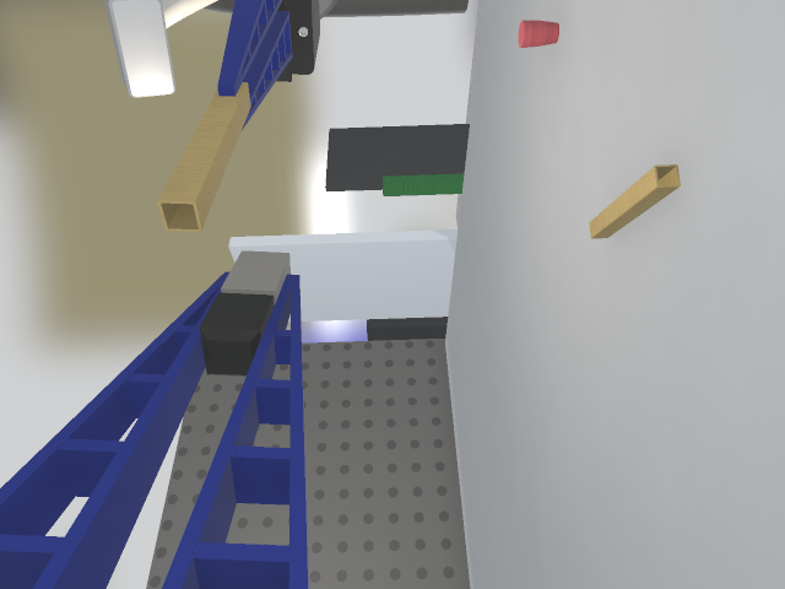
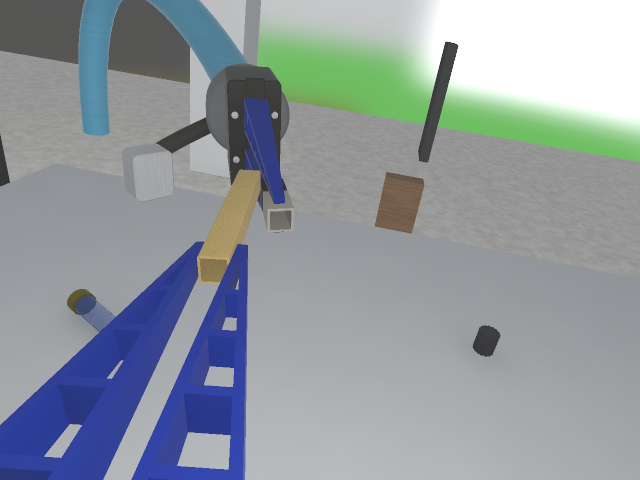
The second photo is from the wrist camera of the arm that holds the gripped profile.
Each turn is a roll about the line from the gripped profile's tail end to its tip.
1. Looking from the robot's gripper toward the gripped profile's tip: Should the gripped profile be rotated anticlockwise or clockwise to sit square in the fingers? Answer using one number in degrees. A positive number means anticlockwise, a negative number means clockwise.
0

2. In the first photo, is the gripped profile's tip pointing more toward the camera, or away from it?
toward
